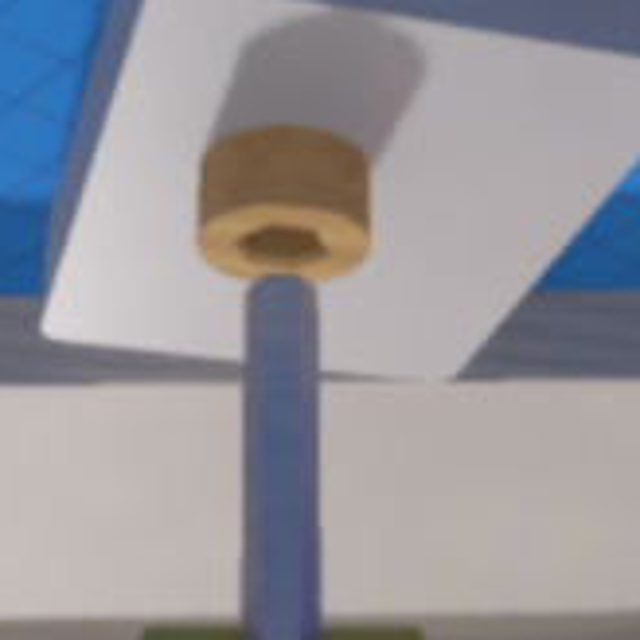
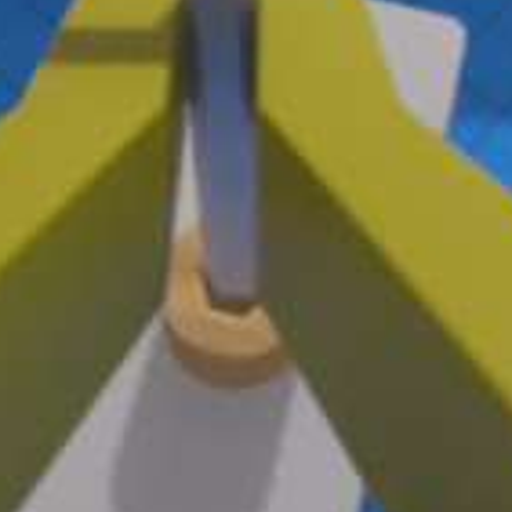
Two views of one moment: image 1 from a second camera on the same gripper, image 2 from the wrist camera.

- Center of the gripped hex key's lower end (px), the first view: (281, 286)
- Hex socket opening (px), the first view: (283, 247)
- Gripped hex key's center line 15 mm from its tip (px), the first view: (281, 460)
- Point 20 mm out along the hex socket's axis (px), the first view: (280, 475)
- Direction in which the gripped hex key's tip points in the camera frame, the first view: [-0.02, -0.90, 0.43]
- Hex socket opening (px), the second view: (235, 281)
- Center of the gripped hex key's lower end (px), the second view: (236, 270)
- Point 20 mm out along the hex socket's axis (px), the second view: (232, 178)
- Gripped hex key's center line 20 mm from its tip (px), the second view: (229, 162)
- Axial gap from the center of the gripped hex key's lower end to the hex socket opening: 4 mm
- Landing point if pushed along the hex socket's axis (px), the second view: (236, 288)
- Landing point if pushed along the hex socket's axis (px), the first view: (282, 243)
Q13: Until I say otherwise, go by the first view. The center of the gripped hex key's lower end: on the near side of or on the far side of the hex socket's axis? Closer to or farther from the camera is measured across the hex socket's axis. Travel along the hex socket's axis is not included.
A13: Near side
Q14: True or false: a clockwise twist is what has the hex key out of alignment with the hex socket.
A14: False
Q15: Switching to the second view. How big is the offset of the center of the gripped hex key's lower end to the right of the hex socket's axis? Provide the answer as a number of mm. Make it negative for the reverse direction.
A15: 0
